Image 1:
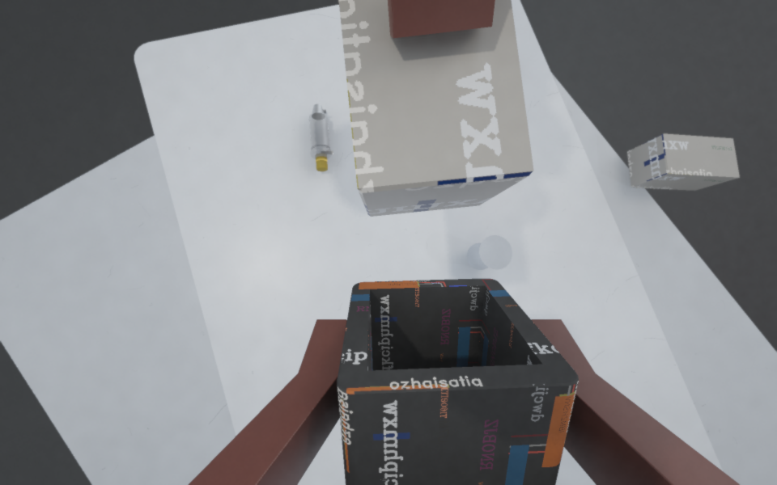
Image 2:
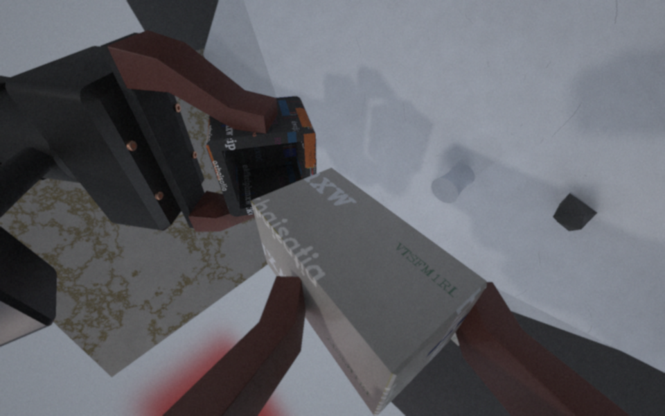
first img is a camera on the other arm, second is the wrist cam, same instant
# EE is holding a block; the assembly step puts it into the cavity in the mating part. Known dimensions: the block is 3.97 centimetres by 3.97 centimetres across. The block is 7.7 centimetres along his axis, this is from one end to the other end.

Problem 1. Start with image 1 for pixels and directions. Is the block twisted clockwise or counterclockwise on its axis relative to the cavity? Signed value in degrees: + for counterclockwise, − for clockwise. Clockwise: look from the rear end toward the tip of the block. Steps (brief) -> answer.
Across its tip, its midline runs from (367, 207) to (498, 194)
Matched to the cavity, that would run from (367, 207) to (498, 194)
So it's rolled about 0°
=> 0
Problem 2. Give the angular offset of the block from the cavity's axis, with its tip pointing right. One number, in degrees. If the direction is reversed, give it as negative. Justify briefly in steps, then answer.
Tip at (433, 200)
30 mm back along its center line: (421, 99)
If it were straight, that would be at (436, 84)
The difference has a component of 16.0 px left
At about 3.68 px/mm, that's 16.0 / 3.68 = 4.3 mm
Its rear end leans asin(4.3 / 30) = 8° that way, so its tip points right
=> 8
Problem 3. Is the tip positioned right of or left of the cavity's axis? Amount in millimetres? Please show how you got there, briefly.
Tip at (433, 200), cavity at (438, 318)
Gap along the axis ≈ 32.9 mm
Pushed straight in, it lands at (430, 302)
Its miss has a component of 9.1 px left
Scale that way ≈ 3.32 px/mm
Offset = 9.1 / 3.32 = 2.7 mm
=> Left, 2.7 mm
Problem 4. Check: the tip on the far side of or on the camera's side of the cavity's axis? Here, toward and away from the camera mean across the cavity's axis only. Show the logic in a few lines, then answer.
Image 1: tip at (433, 200), cavity at (438, 318)
Image 2: tip at (297, 215), cavity at (269, 177)
Let g be the gap along the axis, d the offset away from image 1's camera, and s the offset to the right in image 1
s ≈ -2.7 mm
In image 1 it looks 32.8 mm out along the axis: 0.85 g + 0.53 d + 0.01 s = 32.8
In image 2 it looks 9.6 mm across the axis (right is positive): 0.98 d - 0.18 s = 9.6
Solving: g = 32.8 mm, d = 9.3 mm
=> Far side
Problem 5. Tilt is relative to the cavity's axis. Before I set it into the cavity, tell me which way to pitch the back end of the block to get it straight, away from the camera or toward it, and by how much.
Toward the camera by 21°
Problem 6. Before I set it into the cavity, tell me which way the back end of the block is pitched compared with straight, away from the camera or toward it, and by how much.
Away from the camera by 21°
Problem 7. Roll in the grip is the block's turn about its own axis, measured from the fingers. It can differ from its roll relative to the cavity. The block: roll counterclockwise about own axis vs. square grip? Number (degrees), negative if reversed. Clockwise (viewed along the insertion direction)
0
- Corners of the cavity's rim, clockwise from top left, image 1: (369, 288), (484, 285), (542, 364), (366, 370)
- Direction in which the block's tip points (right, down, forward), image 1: [0.10, 0.99, -0.06]
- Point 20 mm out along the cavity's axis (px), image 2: (273, 202)
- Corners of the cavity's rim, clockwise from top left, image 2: (221, 150), (304, 141), (307, 198), (239, 209)
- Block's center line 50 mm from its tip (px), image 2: (368, 290)
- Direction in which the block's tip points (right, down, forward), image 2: [-0.60, -0.53, 0.60]
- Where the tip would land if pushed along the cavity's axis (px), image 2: (287, 173)
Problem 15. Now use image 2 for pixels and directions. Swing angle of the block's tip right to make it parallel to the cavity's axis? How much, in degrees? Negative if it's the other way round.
22
